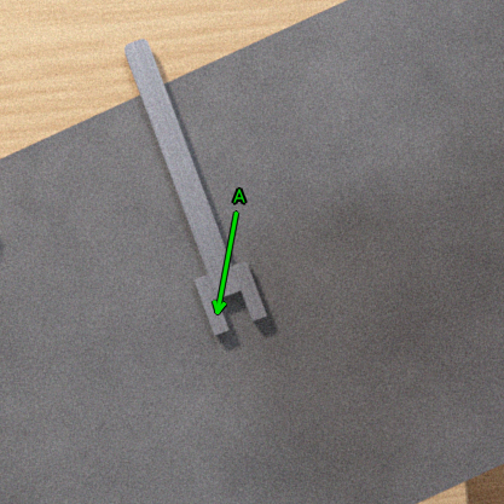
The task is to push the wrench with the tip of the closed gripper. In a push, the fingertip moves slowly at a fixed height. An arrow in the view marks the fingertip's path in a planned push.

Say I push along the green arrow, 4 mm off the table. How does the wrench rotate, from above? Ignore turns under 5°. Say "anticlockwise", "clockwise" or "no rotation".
clockwise
